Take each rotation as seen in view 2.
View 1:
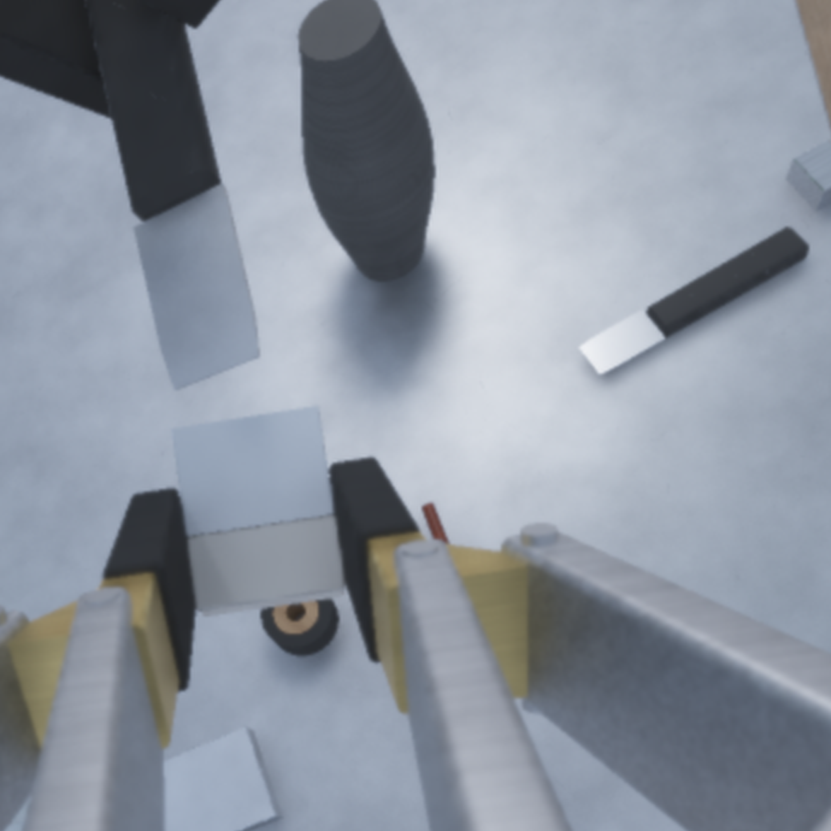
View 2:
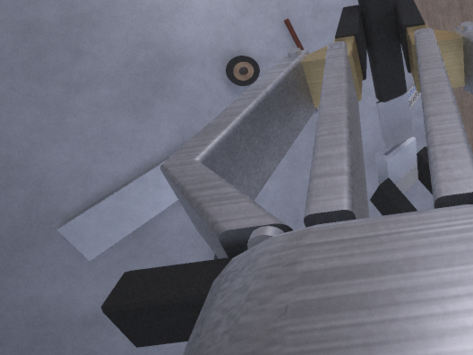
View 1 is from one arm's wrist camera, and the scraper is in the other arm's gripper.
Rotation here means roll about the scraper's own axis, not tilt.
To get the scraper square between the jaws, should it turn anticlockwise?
no
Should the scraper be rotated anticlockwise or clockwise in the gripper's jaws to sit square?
clockwise
